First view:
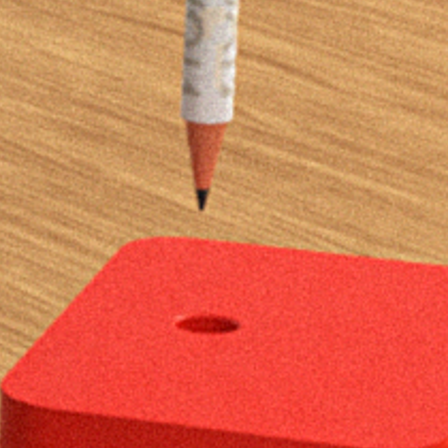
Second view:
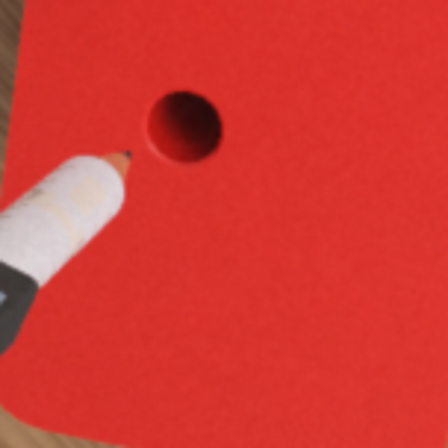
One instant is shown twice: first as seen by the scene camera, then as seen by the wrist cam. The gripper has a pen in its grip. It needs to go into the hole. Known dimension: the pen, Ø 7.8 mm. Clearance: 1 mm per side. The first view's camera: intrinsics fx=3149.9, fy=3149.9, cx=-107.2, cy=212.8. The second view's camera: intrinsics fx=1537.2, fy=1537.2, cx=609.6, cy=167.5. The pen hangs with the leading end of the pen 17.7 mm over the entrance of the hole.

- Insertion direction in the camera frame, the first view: [-0.03, 0.96, 0.27]
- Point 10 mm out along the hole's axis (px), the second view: (161, 147)
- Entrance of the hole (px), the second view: (183, 128)
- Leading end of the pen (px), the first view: (201, 210)
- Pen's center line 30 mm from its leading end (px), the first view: (210, 18)
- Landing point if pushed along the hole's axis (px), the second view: (169, 119)
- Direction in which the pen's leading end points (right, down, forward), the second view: [0.00, -0.28, 0.96]
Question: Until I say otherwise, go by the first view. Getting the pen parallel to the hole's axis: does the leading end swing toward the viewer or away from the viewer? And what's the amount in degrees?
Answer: Toward, 1°
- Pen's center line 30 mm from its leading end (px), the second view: (38, 233)
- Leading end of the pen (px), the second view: (128, 154)
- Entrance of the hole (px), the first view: (206, 323)
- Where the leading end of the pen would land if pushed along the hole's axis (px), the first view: (195, 320)
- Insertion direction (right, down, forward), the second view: [0.00, -0.27, 0.96]
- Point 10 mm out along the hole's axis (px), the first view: (210, 261)
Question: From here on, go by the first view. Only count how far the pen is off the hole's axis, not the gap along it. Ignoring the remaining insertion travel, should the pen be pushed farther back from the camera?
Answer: No.
